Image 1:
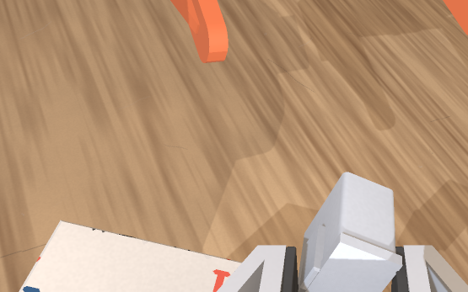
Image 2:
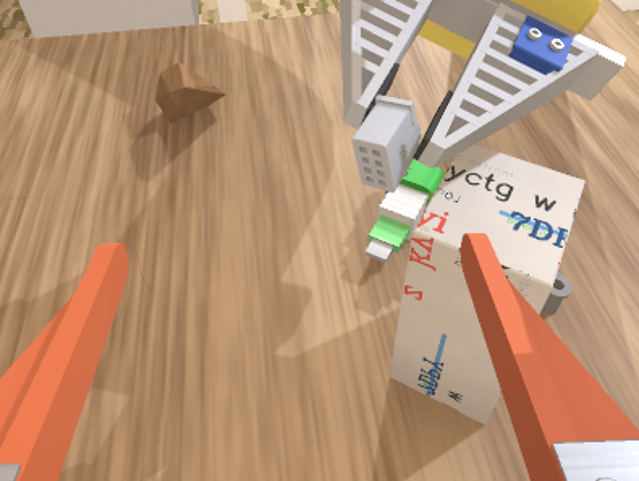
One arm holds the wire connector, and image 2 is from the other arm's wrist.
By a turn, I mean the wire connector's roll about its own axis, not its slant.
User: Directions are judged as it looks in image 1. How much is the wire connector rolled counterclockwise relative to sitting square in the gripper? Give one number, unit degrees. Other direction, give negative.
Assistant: -26
